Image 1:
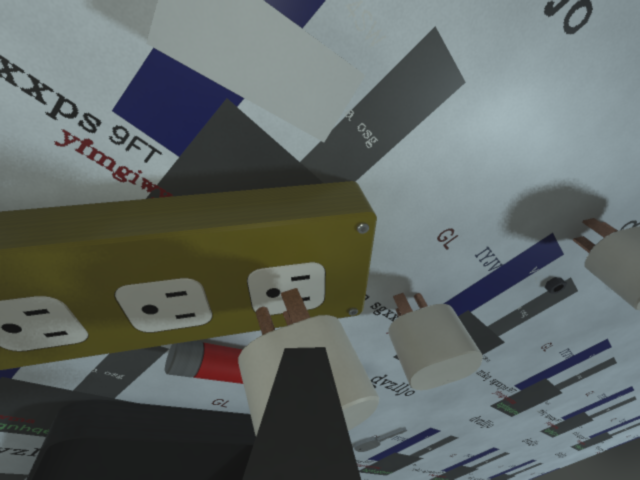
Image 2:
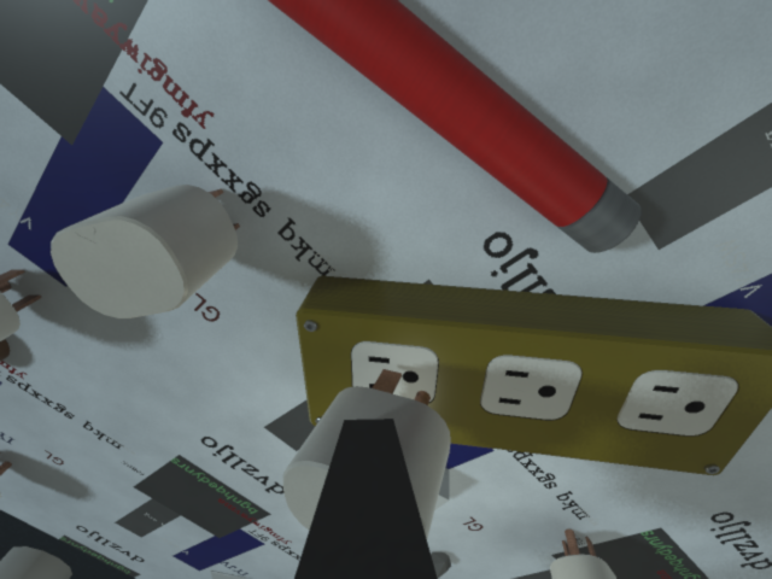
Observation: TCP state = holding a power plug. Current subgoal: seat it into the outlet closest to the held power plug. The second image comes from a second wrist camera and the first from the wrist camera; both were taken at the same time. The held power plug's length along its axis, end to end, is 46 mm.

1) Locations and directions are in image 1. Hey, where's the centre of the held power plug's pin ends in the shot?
(276, 304)
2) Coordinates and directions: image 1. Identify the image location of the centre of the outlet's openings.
(288, 290)
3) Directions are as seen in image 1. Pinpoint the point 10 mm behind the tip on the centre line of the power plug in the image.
(284, 326)
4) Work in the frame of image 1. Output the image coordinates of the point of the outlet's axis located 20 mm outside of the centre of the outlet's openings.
(294, 333)
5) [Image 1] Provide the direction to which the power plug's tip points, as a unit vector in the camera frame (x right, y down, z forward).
[-0.39, -0.65, 0.65]
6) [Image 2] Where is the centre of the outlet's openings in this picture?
(393, 375)
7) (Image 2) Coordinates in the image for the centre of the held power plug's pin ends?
(406, 391)
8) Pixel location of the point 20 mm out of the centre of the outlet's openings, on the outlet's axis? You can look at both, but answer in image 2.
(386, 421)
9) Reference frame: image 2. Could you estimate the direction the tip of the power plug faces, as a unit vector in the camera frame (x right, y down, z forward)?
[0.34, -0.40, 0.85]
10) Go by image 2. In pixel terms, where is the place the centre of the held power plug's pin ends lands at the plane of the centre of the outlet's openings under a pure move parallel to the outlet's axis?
(408, 377)
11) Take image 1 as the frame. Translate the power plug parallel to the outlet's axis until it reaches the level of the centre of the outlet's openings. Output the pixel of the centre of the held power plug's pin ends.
(275, 292)
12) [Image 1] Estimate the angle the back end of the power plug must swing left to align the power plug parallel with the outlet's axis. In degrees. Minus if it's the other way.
12
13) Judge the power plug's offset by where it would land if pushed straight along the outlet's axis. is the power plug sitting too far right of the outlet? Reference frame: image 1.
no
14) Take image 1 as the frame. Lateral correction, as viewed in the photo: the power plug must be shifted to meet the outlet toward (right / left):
Right
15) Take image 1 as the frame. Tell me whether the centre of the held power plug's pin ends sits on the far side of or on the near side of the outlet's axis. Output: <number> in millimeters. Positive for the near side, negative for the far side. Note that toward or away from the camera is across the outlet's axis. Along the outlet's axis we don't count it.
0.4
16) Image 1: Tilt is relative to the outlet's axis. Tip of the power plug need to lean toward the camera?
No
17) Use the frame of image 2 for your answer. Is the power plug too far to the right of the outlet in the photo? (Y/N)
Y
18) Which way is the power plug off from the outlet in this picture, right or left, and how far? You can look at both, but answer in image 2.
Right, 5.1 mm
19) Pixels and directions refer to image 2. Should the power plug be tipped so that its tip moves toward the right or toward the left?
Its tip should move toward the left.
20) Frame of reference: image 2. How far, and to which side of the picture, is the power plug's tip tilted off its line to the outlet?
12° to the right
